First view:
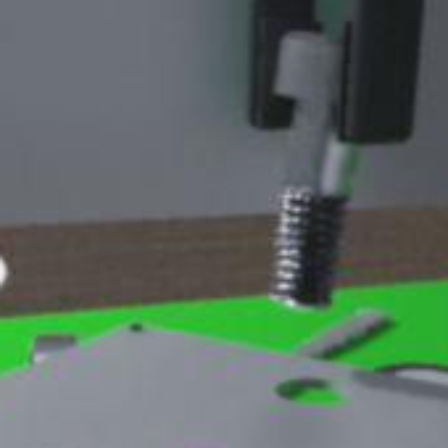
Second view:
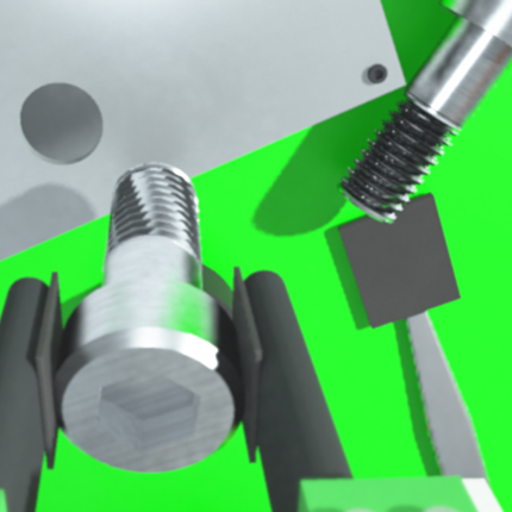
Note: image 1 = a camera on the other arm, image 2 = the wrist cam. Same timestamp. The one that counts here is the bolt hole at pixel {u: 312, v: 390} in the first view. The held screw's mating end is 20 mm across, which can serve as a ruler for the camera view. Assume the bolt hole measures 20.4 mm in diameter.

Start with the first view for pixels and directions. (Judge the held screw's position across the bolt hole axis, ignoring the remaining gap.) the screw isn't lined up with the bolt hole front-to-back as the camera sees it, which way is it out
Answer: back, away from the camera
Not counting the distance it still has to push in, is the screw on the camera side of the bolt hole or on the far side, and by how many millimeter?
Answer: On the far side, 24.9 mm.
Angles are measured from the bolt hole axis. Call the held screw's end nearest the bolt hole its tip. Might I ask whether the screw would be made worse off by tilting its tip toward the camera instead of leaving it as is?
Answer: Yes
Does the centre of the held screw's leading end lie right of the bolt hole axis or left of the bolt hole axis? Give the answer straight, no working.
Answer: left
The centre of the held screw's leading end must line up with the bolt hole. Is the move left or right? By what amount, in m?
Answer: 0.0050 m right
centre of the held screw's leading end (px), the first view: (299, 301)
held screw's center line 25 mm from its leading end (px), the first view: (313, 214)
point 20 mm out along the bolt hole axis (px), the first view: (316, 320)
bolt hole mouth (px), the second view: (60, 124)
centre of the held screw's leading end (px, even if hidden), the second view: (154, 199)
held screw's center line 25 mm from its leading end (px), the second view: (152, 258)
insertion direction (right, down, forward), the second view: [-0.02, -0.47, 0.88]
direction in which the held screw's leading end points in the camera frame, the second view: [0.02, -0.57, 0.82]
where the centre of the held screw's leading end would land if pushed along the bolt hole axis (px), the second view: (153, 172)
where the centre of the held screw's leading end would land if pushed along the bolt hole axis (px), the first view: (296, 361)
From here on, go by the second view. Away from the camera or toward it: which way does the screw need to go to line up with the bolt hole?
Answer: toward
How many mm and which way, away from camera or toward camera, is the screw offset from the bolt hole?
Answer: 9.7 mm away from the camera.
